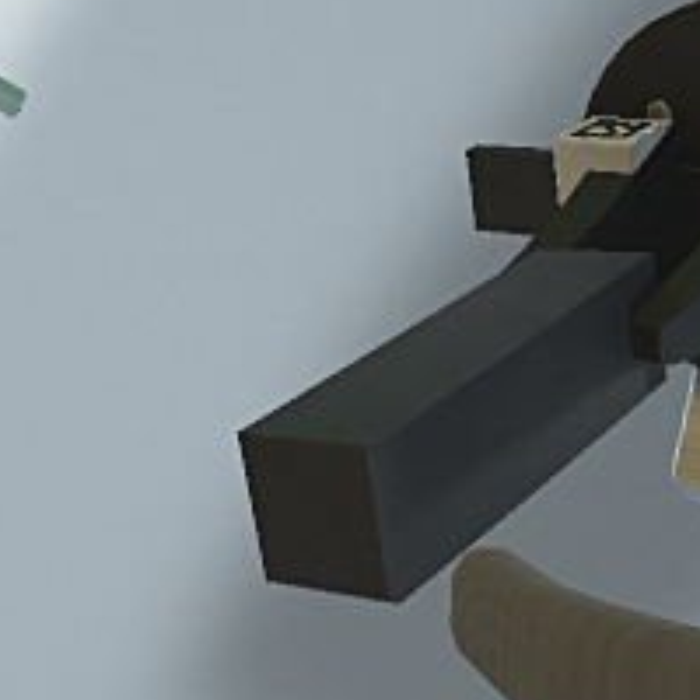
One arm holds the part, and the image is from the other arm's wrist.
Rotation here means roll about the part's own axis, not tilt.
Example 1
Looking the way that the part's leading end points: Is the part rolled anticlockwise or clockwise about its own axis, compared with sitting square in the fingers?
clockwise
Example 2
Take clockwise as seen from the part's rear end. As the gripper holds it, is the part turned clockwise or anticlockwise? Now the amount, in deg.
clockwise, 3.8°
